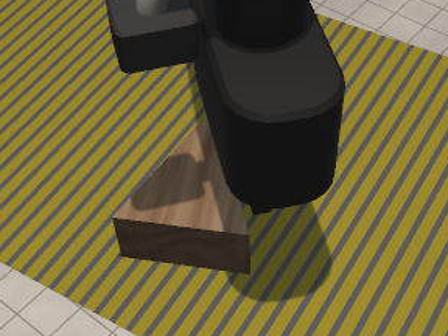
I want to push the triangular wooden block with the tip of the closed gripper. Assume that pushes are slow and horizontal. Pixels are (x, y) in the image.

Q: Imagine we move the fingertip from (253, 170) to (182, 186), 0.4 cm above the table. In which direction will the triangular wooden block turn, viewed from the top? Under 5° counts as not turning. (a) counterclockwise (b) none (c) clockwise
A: a
